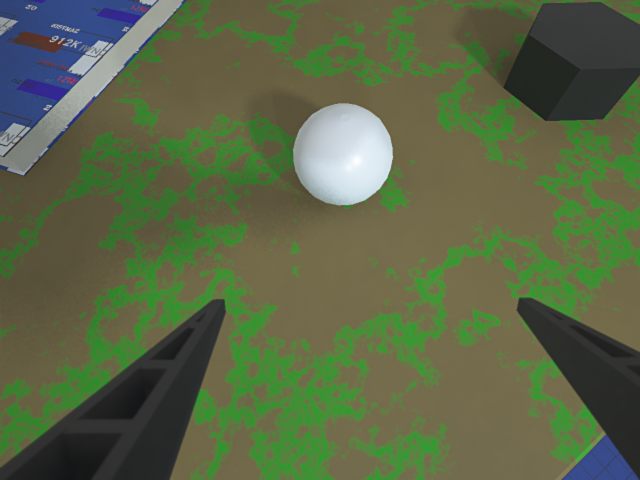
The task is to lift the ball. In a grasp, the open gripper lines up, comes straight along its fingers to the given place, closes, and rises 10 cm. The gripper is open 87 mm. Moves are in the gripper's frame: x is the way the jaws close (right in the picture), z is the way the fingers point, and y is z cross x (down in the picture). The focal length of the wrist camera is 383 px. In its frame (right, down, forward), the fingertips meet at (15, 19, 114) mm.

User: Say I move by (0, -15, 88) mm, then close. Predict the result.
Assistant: A finger catches its edge, and pushes it aside.
